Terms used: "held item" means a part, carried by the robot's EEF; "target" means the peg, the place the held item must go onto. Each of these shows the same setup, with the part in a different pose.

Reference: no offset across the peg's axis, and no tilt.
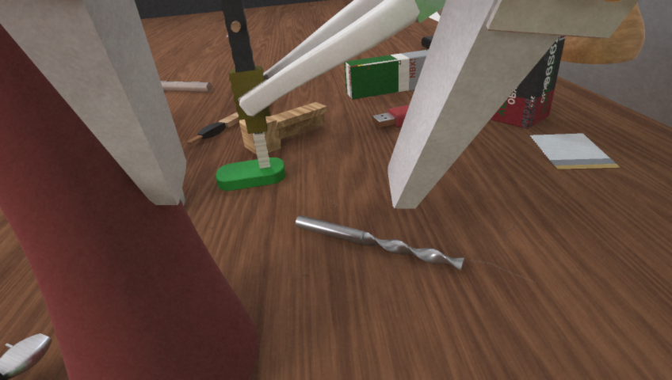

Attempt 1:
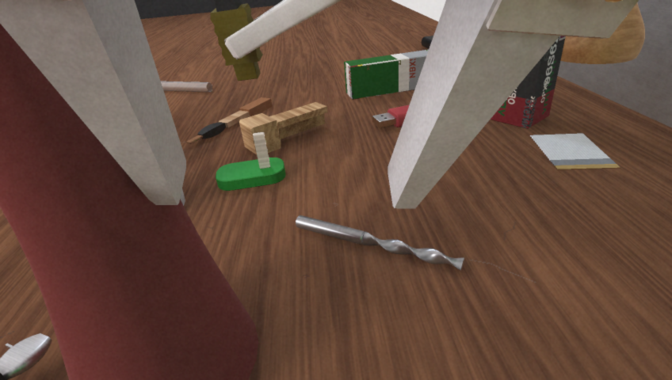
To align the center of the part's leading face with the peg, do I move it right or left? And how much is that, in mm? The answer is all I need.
1.0 mm left
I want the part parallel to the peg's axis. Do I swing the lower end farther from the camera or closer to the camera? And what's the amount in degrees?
6° closer
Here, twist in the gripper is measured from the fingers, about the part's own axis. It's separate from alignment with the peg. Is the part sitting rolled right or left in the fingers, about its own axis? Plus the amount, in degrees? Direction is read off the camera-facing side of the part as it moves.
13° left
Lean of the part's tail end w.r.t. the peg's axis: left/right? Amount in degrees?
5° left
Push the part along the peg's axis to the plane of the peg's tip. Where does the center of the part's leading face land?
[260, 133]
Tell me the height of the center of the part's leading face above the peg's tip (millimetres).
28.7

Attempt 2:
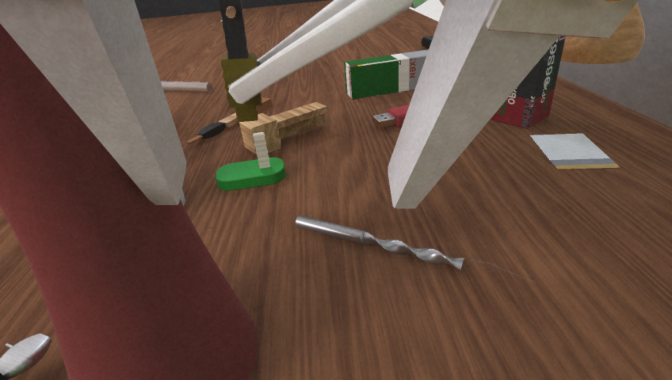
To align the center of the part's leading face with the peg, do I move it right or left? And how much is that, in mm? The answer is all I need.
3.7 mm right
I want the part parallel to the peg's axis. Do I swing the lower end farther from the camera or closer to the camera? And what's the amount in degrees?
4° closer
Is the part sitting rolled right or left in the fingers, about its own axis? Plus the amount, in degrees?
3° right
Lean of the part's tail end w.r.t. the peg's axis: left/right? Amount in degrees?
3° right
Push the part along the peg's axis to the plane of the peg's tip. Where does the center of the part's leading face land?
[251, 134]
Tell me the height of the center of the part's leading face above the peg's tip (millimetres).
8.3

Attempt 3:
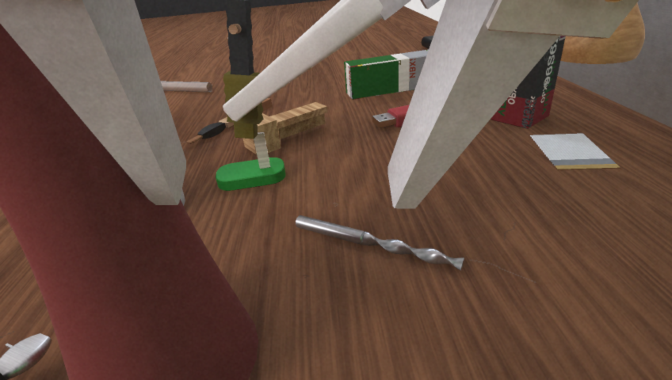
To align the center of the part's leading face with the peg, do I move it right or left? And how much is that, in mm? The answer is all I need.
6.1 mm right
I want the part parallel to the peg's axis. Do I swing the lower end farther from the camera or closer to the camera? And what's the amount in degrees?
2° farther
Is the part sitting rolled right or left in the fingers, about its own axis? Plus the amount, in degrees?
6° right
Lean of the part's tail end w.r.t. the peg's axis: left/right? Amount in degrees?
8° right
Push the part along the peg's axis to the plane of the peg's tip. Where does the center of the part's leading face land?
[246, 137]
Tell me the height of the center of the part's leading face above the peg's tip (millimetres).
1.0

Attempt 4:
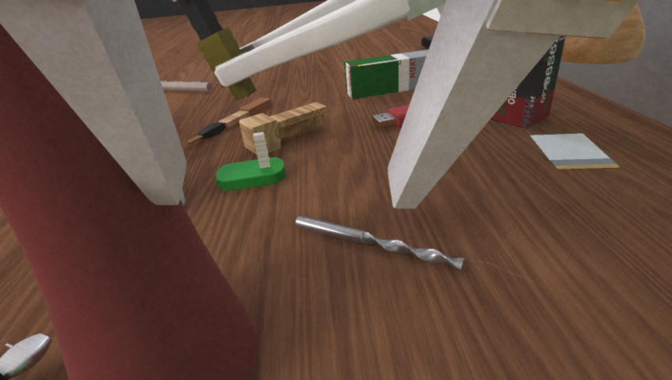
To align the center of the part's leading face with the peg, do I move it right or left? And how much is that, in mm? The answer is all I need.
2.1 mm right
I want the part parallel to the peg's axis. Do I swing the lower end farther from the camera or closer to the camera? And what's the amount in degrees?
8° farther
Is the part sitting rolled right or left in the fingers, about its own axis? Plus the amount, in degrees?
28° left
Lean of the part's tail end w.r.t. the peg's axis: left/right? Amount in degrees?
19° left
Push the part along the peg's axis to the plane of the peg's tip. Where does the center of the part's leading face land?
[253, 131]
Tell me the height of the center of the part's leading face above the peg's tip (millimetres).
19.0

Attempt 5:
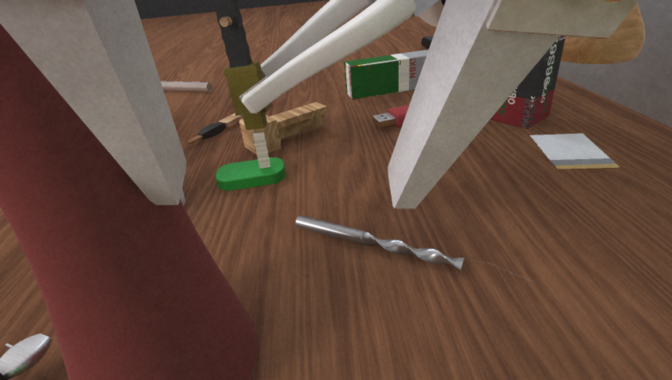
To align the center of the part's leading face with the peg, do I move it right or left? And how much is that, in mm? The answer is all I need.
0.1 mm right
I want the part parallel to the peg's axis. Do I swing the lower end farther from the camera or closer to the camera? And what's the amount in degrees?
5° farther
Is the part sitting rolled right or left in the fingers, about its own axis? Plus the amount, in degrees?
25° left
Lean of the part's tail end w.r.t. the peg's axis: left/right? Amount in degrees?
3° left
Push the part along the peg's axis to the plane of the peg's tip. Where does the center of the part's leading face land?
[258, 133]
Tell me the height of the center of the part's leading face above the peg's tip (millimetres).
3.3

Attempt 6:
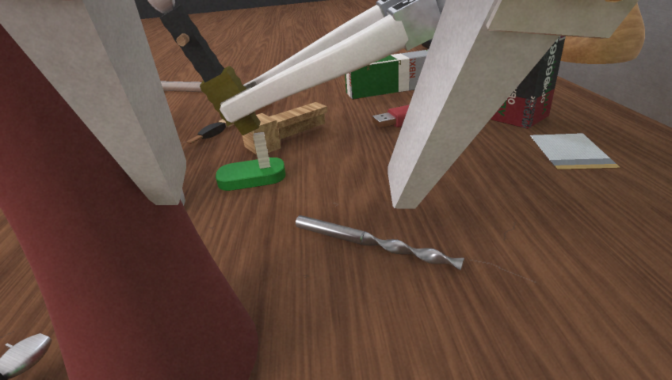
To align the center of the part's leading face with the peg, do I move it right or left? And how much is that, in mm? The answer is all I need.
2.8 mm right
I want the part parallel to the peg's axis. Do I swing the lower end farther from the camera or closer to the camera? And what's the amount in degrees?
0°
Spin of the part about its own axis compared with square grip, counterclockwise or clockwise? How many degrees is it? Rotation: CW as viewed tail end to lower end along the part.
3° clockwise
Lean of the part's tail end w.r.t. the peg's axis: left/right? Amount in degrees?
22° left
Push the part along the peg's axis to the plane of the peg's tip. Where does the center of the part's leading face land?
[253, 135]
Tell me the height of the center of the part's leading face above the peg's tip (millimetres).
3.4

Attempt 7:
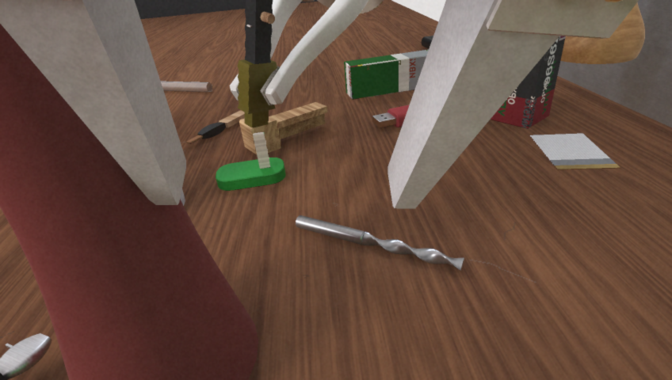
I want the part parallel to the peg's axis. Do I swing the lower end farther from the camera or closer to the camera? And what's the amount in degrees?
3° closer
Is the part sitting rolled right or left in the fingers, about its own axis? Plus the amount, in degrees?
16° left
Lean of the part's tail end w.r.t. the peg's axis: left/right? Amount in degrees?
12° right
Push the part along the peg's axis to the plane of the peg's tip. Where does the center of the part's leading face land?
[258, 135]
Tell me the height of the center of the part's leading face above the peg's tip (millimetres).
6.2
